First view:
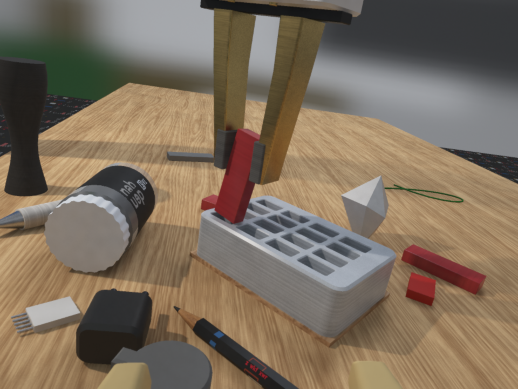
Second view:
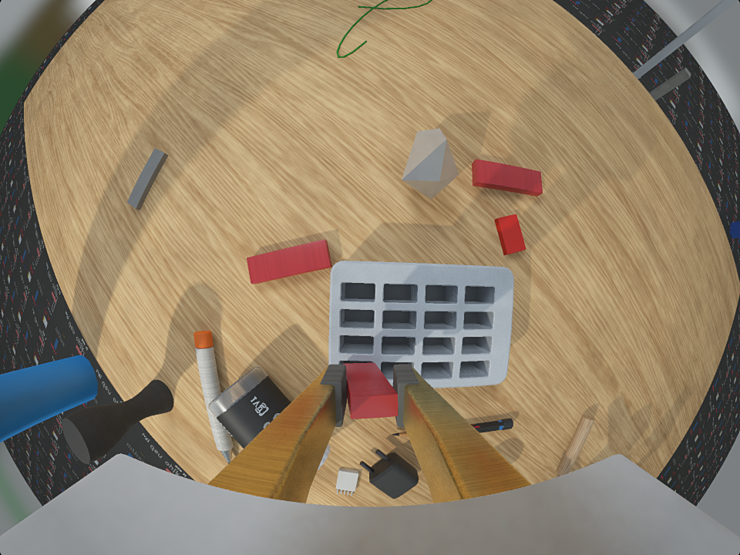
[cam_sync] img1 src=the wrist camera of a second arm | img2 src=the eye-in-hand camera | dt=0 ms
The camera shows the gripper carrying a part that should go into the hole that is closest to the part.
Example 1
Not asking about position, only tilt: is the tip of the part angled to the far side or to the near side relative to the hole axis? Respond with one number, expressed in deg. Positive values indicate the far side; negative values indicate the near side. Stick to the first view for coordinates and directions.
3

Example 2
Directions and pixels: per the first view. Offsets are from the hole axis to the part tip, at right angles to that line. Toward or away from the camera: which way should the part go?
Away from the camera

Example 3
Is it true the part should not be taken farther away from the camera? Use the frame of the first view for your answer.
No

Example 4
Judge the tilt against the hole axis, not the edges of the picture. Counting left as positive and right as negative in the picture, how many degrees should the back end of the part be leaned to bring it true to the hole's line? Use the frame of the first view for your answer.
8°
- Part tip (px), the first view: (228, 215)
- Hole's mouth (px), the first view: (226, 216)
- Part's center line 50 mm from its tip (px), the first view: (246, 156)
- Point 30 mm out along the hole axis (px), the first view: (231, 180)
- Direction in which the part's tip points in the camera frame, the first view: [-0.29, 0.88, 0.37]
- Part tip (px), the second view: (359, 371)
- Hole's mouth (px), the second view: (356, 370)
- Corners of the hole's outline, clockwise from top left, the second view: (339, 360), (373, 362), (372, 379), (339, 377)
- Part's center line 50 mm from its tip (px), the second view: (369, 394)
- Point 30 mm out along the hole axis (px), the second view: (353, 385)
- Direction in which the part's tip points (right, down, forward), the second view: [-0.14, 0.07, 0.99]
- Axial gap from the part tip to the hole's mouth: 2 mm
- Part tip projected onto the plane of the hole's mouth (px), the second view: (359, 370)
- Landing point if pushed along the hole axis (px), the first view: (228, 218)
